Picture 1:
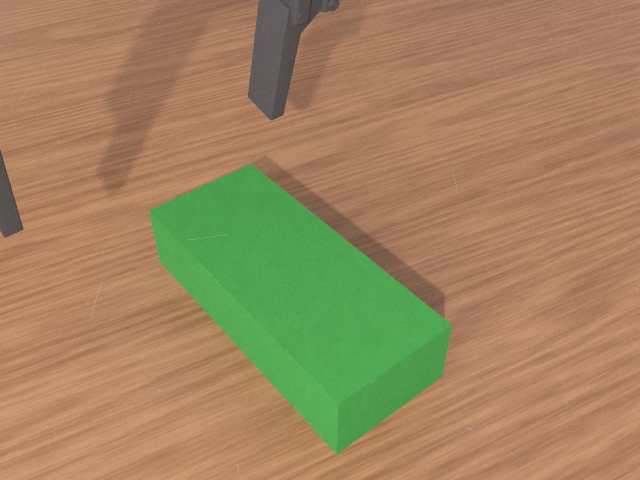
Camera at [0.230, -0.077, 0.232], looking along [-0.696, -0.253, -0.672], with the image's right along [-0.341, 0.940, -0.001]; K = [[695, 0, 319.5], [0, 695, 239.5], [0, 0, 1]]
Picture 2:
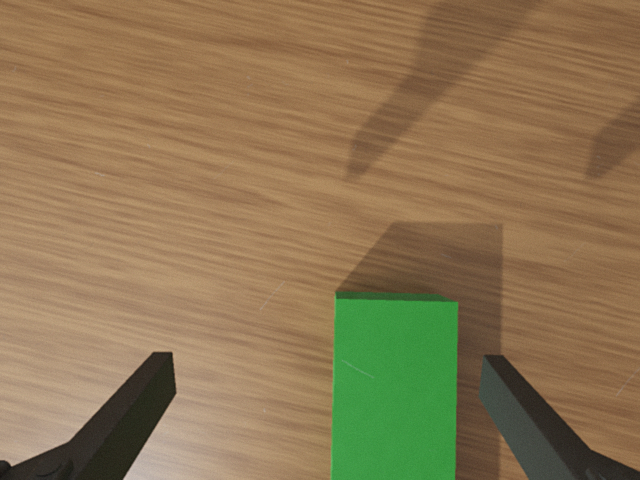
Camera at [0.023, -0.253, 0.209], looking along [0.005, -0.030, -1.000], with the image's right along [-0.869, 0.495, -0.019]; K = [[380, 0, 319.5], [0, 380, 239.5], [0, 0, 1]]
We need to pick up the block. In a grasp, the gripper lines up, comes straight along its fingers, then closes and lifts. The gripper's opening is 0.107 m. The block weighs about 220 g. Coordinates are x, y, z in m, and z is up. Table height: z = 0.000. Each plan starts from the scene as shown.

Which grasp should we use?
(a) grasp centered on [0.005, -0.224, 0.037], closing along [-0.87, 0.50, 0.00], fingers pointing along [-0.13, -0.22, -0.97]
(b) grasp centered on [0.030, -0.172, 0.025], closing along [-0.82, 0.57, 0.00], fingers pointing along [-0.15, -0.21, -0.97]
(b)

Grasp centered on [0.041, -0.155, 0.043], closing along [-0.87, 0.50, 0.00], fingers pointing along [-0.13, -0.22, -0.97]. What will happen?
The fingers miss it, and close on air.

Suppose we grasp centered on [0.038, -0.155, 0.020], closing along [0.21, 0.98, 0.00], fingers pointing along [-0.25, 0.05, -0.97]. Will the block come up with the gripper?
No
